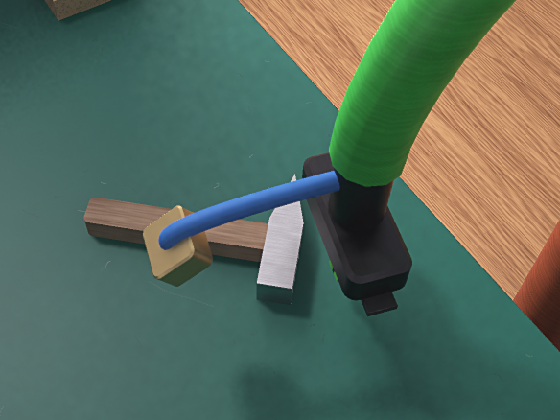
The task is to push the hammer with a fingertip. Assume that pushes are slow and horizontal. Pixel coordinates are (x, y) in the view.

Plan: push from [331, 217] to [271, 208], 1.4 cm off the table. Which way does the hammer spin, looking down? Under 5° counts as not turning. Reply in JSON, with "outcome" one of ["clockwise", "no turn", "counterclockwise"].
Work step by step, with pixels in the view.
In the view, it goes mostly left.
The center of mass is at [273, 245].
The push's line passes above the center of mass.
Pushing left, above the center of mass, turns it counterclockwise.
Answer: {"outcome": "counterclockwise"}
